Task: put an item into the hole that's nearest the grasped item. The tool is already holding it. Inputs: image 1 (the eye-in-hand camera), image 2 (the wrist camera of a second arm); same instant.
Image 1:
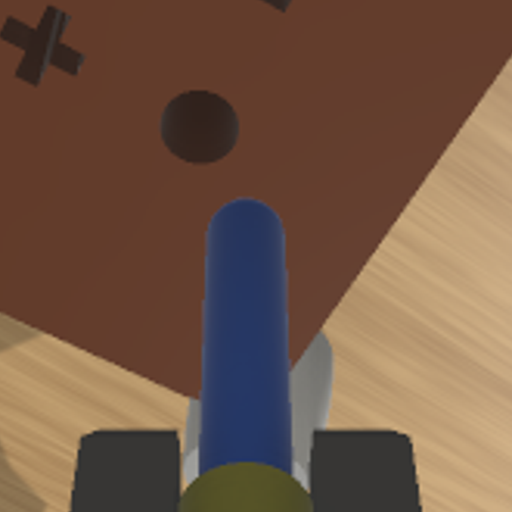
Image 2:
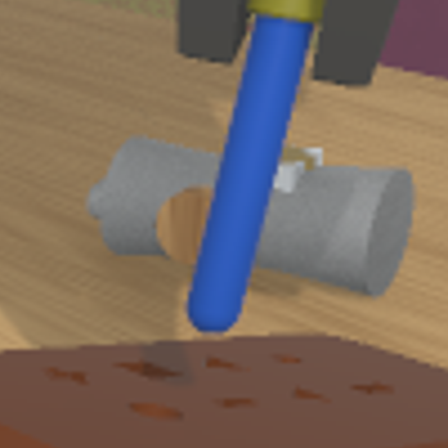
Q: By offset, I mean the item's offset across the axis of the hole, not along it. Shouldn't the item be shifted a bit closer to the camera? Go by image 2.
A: No
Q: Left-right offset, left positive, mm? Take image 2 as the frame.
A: -4.3 mm
